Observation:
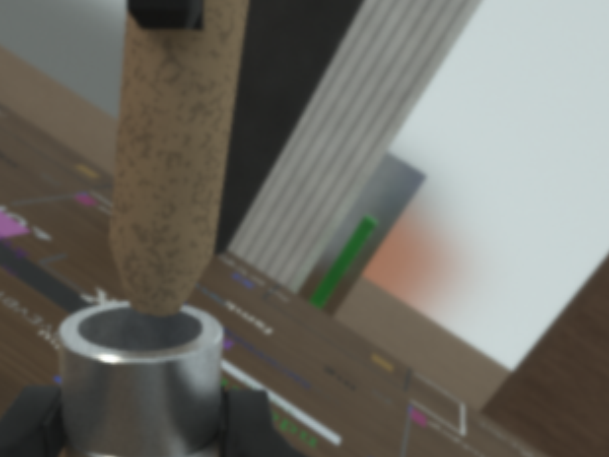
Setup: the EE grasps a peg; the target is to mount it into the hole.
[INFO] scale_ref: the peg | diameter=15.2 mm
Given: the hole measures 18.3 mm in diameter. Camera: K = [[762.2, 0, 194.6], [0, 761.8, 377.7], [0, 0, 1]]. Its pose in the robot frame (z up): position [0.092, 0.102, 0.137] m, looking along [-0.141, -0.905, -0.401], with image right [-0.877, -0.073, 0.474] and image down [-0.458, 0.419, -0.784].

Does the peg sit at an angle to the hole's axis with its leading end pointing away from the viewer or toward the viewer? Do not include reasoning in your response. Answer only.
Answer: Away
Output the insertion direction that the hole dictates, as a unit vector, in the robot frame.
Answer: [-0.46, 0.00, -0.89]
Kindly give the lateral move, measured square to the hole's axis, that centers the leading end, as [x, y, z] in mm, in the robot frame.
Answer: [1.2, 6.3, -0.6]
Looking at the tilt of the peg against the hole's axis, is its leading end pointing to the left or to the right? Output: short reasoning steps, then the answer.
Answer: Leading end at (155, 305)
30 mm back along its center line: (177, 98)
If it were straight, that would be at (154, 95)
The difference has a component of 23.1 px to the right
At about 7.44 px/mm, that's 23.1 / 7.44 = 3.1 mm
Its rear end leans asin(3.1 / 30) = 6° that way, so its leading end points to the left
So: Left
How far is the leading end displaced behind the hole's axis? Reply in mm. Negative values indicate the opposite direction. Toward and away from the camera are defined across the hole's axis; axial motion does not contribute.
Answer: +6.0
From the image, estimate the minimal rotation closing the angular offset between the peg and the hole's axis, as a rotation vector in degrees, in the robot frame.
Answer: [2, 6, -1]
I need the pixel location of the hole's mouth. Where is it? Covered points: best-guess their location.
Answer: (140, 327)
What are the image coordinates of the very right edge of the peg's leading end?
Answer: (180, 307)
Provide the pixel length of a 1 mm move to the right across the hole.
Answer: 6.9
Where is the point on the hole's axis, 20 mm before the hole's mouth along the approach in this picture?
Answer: (138, 187)
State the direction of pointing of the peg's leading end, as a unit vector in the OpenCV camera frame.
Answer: [-0.12, 0.88, 0.45]
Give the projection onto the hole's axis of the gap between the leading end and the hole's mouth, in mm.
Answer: 1.2
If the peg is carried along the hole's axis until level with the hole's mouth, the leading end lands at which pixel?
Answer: (155, 312)
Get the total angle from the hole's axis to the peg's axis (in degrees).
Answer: 7
